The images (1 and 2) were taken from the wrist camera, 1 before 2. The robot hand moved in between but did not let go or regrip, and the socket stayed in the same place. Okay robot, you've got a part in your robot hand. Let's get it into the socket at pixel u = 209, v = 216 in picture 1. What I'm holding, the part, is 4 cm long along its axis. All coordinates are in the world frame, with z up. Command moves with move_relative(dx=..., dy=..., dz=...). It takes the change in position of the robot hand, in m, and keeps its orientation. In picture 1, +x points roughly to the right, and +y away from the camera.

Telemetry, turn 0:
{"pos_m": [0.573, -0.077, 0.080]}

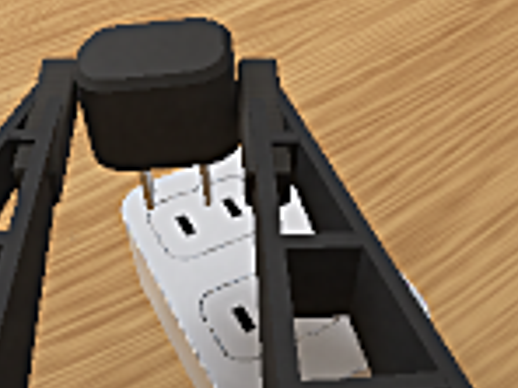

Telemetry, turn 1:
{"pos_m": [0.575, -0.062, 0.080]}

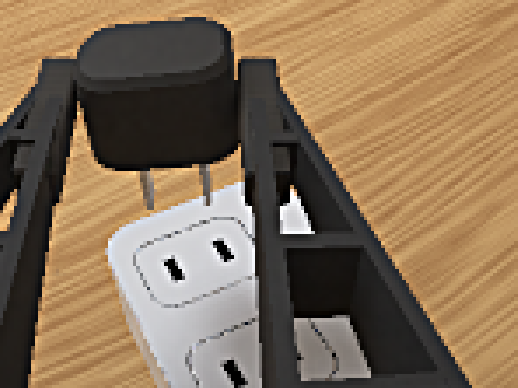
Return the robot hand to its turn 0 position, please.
move_relative(dx=-0.002, dy=-0.015, dz=0.000)
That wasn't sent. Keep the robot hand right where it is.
move_relative(dx=0.000, dy=0.000, dz=0.000)
